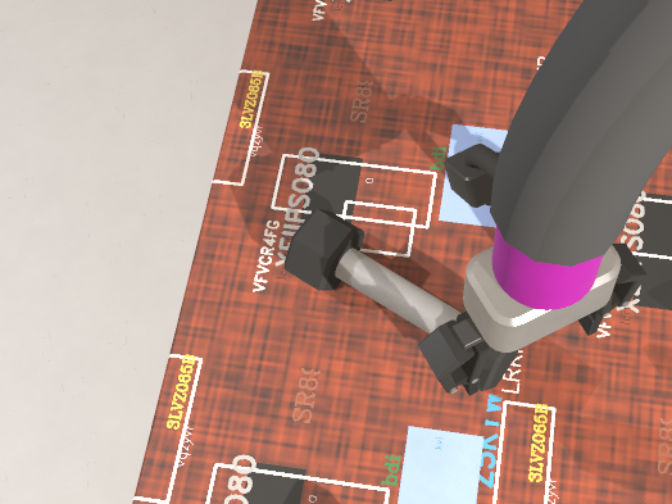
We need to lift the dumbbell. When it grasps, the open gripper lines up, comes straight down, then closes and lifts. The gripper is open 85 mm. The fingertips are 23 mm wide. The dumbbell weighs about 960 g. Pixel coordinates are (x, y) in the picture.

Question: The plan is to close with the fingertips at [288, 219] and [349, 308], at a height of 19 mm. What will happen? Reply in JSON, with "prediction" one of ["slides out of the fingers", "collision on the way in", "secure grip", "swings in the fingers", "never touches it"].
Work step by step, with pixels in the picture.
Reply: Way in: clear.
The fingers overlap it by 31 mm from their tips.
Width at the pads: 43 mm
Once gripped, the pads press on it about 10° from head-on.
Weight: about 960 g
Center of mass: [403, 297], 66 mm horizontally from the middle of where it's gripped
That's more twist than the pads can resist.
Answer: {"prediction": "swings in the fingers"}
